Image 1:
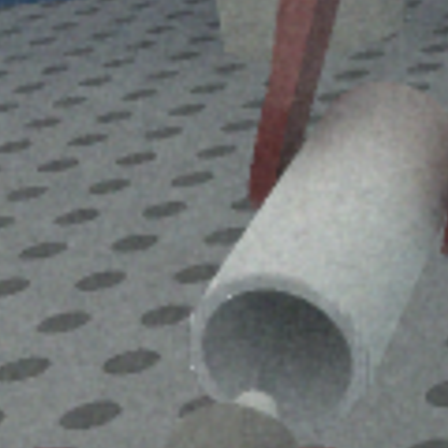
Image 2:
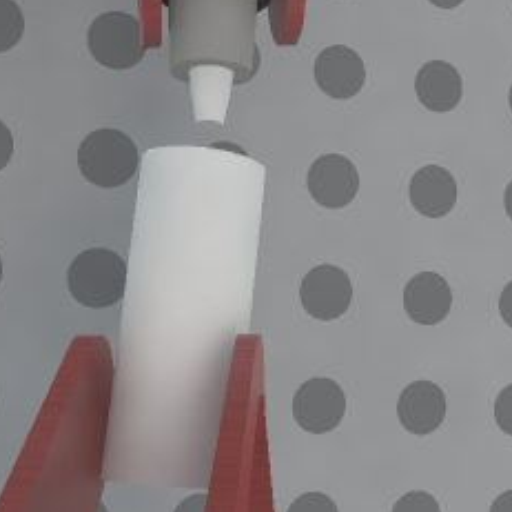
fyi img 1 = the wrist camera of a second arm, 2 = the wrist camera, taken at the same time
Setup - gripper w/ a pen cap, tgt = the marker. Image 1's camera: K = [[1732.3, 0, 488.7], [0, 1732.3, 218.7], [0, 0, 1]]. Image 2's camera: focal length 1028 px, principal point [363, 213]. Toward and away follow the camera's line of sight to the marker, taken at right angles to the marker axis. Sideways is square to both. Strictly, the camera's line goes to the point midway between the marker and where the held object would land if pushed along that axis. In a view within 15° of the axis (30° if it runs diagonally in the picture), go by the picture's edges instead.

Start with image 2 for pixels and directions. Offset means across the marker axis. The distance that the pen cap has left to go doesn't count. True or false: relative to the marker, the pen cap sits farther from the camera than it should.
False

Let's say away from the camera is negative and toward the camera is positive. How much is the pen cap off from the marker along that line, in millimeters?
+2 mm

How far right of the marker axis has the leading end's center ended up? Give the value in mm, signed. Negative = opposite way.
-1

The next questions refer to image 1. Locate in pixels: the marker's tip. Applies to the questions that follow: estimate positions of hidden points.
[255, 409]

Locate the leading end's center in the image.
[277, 357]

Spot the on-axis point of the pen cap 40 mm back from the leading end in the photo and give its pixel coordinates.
[384, 163]

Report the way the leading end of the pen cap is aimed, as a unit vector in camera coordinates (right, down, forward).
[-0.19, 0.46, -0.87]

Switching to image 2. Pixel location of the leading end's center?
[204, 162]

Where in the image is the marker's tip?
[209, 124]

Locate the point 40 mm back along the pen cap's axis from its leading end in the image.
[169, 460]

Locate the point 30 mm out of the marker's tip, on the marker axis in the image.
[203, 338]

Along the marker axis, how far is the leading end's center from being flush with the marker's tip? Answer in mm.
6 mm

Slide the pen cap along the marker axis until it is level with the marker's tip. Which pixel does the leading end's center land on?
[205, 120]

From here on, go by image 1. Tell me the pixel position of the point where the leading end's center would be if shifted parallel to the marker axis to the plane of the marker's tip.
[262, 395]
